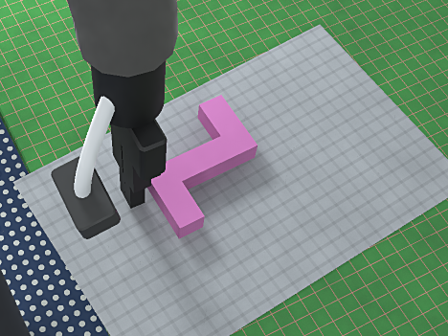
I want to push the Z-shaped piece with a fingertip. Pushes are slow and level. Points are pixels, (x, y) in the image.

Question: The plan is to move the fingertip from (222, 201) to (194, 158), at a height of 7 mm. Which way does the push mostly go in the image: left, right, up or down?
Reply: up

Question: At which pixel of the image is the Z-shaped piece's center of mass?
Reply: (200, 164)

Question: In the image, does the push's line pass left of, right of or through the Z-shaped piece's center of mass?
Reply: Through it

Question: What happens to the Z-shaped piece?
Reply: It slides along with almost no turn.
